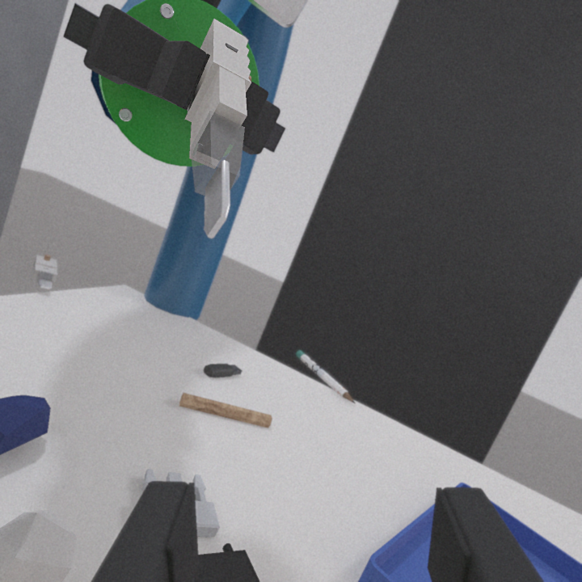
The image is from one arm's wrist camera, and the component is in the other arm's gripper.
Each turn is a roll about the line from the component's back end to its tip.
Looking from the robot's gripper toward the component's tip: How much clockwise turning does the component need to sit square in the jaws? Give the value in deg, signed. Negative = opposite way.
-3
